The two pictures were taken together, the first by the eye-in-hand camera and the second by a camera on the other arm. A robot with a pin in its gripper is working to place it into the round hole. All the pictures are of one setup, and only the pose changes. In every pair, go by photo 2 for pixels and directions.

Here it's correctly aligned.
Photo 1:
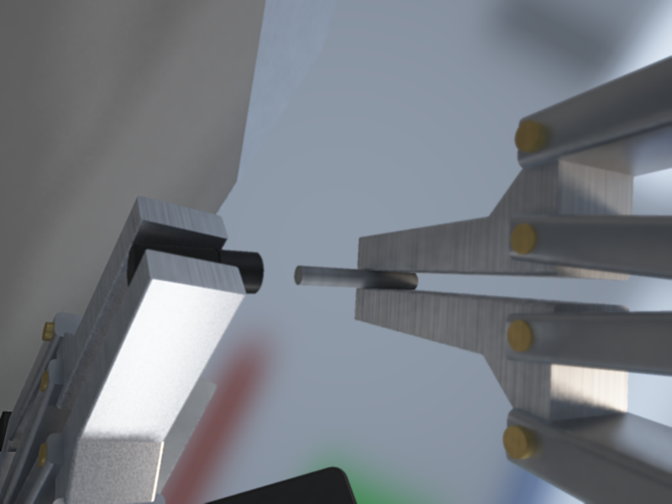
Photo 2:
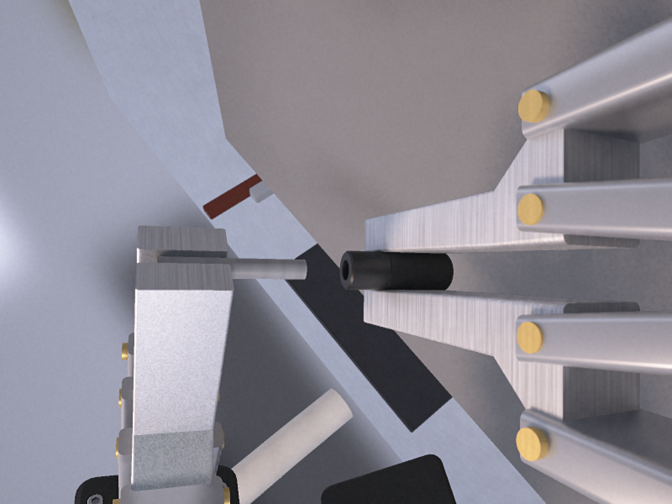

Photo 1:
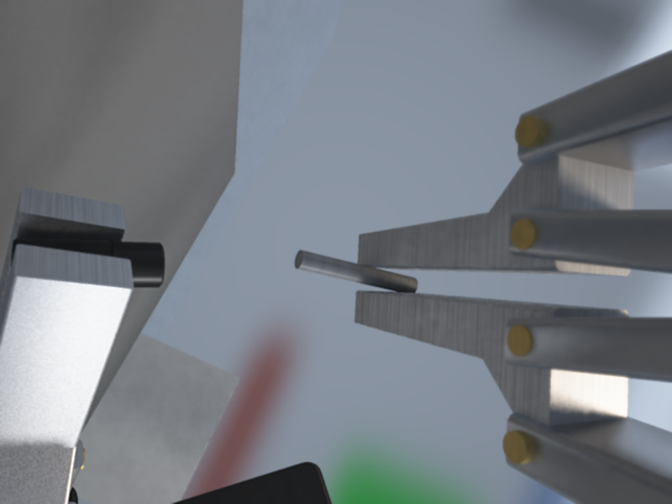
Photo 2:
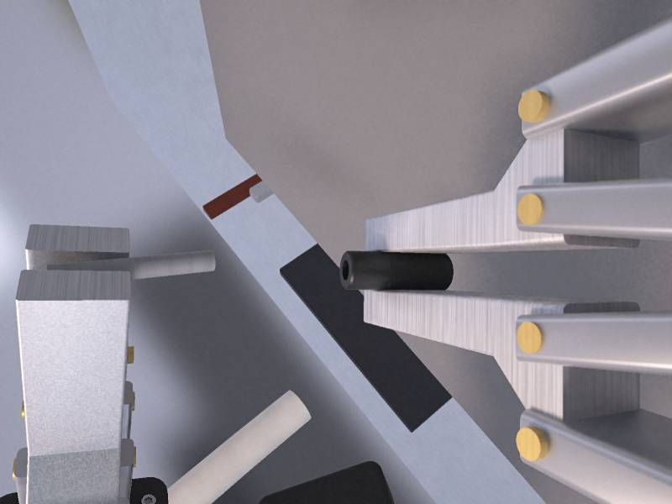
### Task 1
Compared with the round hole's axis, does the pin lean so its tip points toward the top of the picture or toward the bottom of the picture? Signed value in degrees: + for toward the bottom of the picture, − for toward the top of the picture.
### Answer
-7
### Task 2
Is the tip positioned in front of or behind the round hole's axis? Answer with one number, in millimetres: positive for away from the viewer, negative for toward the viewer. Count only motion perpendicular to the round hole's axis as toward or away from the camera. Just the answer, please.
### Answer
+1
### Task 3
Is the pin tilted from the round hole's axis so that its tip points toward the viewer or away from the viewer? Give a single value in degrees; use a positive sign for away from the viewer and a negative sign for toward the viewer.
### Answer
+9
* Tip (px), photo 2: (212, 260)

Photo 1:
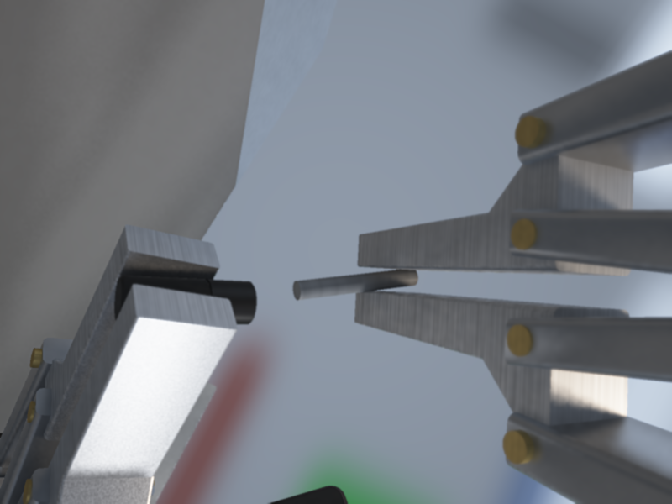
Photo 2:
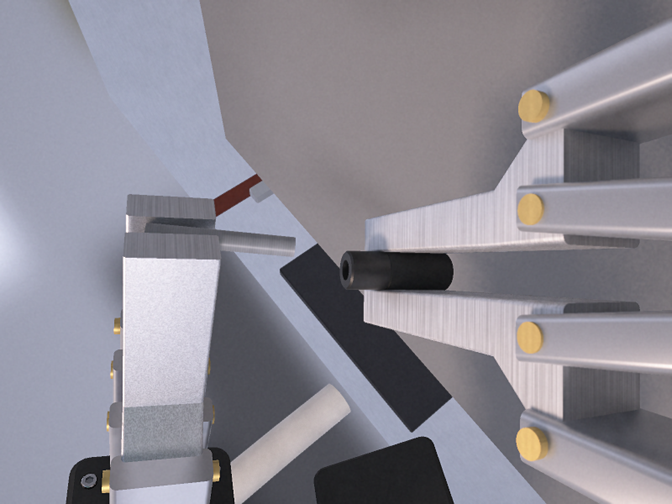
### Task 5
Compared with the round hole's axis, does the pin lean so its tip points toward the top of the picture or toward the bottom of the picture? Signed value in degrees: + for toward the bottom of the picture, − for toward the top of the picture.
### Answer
+4
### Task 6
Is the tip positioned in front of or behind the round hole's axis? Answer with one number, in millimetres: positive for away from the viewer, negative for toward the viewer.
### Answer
0
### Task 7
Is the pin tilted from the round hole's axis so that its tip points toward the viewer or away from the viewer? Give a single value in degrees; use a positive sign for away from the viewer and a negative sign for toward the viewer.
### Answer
-8
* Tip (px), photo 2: (294, 247)
